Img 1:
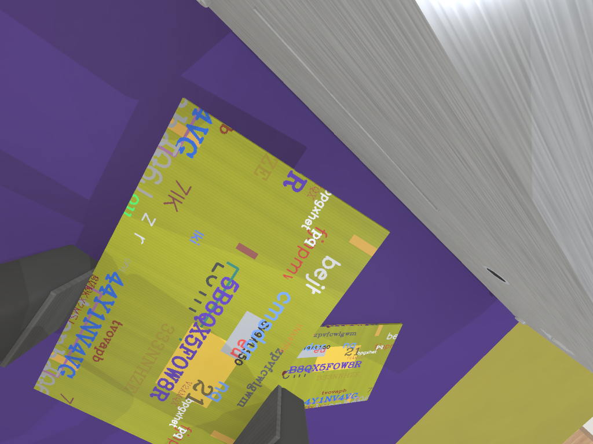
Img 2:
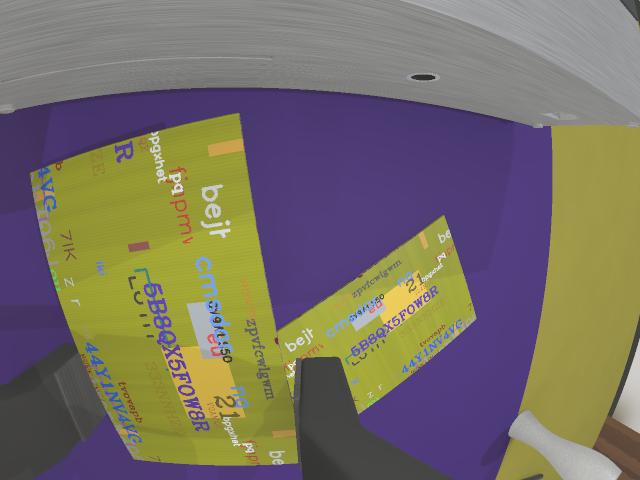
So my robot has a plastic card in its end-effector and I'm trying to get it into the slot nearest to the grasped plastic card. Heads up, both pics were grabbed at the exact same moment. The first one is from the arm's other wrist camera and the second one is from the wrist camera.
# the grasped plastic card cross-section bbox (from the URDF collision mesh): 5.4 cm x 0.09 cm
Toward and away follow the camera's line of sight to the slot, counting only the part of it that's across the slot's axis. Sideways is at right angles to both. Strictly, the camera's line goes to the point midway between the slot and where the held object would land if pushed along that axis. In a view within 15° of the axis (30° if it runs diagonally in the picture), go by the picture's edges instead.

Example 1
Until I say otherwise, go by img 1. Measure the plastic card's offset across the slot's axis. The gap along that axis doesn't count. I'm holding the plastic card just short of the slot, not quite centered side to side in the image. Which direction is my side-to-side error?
Leftward.
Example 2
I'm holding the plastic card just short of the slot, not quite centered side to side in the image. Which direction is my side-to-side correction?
Rightward.
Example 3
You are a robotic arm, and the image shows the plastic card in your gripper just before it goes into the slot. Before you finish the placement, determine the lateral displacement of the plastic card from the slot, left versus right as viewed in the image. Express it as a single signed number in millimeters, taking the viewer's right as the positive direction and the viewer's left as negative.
-8 mm
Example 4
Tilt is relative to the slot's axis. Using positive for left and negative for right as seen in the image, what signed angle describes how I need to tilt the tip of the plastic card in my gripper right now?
-7.0°
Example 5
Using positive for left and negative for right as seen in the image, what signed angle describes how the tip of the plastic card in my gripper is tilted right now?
7.0°
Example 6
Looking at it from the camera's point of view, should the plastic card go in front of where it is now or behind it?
front
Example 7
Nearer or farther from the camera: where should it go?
nearer
